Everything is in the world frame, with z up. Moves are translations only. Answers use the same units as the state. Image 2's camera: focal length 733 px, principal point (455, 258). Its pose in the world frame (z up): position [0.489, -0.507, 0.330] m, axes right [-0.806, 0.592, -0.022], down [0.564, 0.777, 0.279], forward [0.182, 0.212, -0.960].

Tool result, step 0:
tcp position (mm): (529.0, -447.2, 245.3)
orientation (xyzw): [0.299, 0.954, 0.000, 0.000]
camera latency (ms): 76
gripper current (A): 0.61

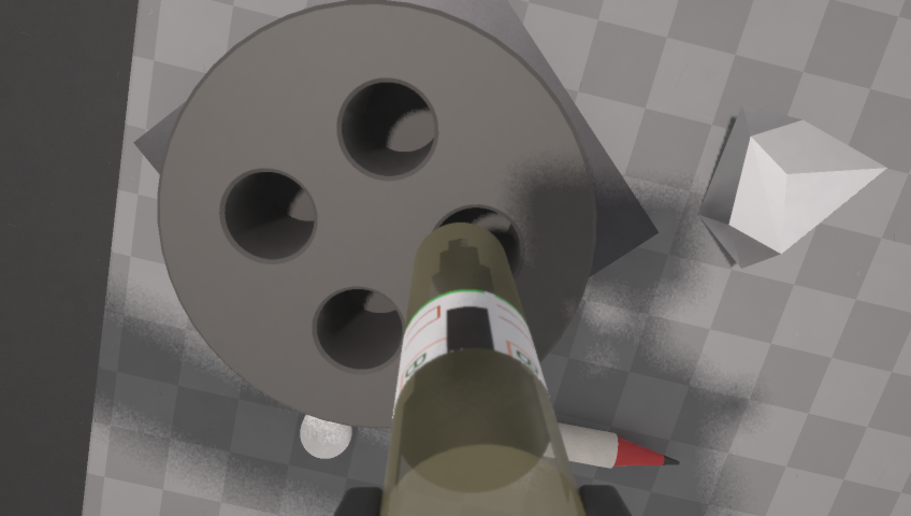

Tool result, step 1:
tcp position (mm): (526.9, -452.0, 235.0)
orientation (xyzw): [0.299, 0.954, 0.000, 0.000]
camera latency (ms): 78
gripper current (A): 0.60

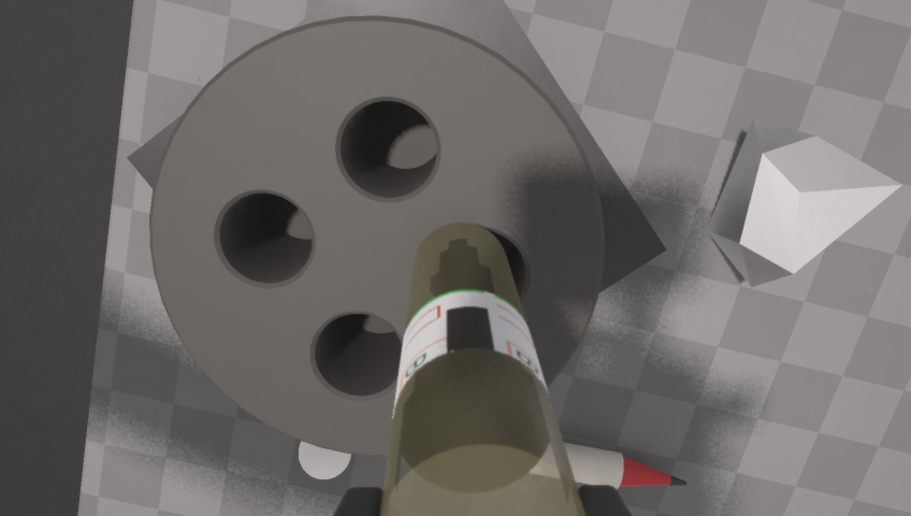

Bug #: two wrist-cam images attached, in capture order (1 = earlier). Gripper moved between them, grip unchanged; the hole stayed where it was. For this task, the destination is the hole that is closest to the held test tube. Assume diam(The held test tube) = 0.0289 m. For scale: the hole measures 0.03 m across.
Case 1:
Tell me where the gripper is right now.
(526.9, -452.0, 235.0)
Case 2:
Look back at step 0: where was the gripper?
(529.0, -447.2, 245.3)
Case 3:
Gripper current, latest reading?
0.60 A
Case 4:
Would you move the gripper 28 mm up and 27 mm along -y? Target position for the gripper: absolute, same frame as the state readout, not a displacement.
(526.9, -479.0, 263.0)
